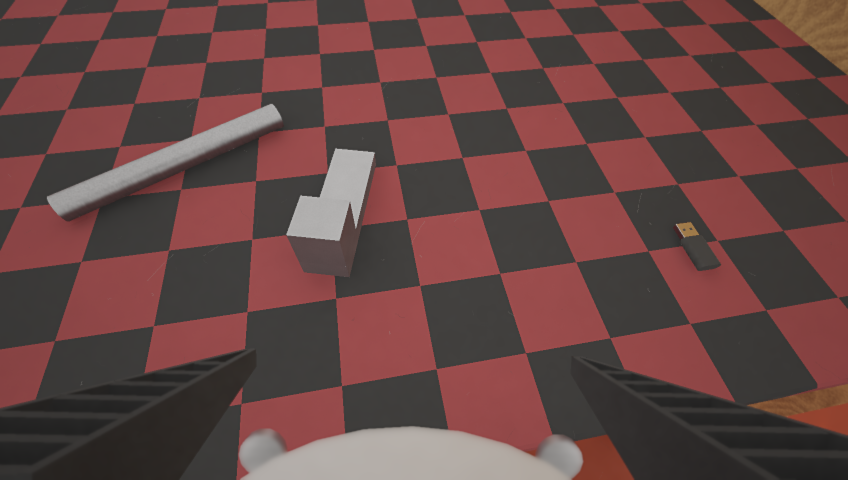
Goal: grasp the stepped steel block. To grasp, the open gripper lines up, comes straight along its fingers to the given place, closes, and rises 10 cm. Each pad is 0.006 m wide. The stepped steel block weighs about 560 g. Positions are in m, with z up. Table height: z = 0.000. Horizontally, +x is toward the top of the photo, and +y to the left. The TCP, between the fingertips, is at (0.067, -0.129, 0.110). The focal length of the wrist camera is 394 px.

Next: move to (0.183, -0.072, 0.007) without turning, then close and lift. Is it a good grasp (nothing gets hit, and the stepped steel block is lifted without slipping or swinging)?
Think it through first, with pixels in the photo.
Open fingertips: (261, 233) and (404, 237)
Their height above the table: 0.007 m
Way in: clear.
The fingers overlap it by 0.046 m from their tips.
Width at the pads: 0.032 m
Once gripped, the pads press on it head-on.
Weight: about 560 g
Center of mass: (335, 216)
The pads can hold that.
Answer: Yes.

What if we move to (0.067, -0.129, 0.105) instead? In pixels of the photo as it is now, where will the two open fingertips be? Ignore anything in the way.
(260, 361) and (566, 368)

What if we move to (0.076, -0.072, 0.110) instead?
(82, 328) and (390, 335)

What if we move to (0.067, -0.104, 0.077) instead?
(219, 383) and (478, 388)

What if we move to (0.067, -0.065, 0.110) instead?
(44, 358) and (366, 365)
